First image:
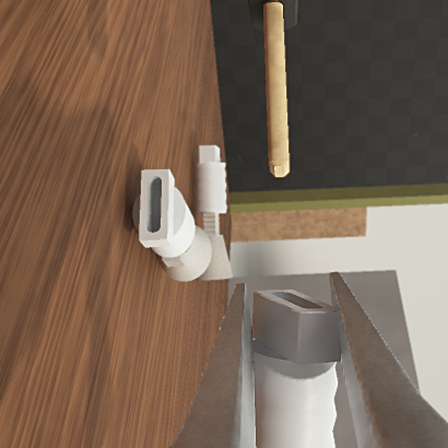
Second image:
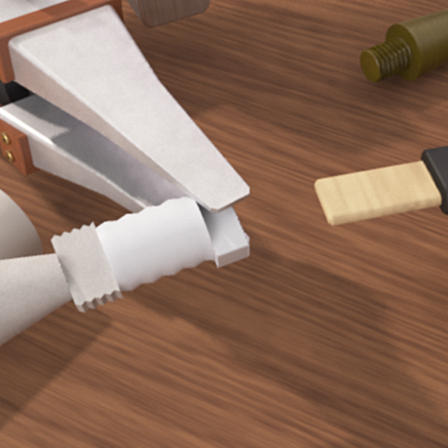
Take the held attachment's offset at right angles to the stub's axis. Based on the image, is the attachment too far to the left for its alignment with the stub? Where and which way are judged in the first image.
No

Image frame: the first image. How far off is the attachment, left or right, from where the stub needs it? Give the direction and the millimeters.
2.5 mm right

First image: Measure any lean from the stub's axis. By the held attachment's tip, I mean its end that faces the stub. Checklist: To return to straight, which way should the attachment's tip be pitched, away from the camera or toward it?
The tip should be pitched 8.3° away from the camera.

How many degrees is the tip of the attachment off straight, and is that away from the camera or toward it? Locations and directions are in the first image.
8.3°, toward the camera

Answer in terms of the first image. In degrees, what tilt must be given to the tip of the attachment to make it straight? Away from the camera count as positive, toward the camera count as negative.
+8.3°

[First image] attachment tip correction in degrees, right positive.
-5.0
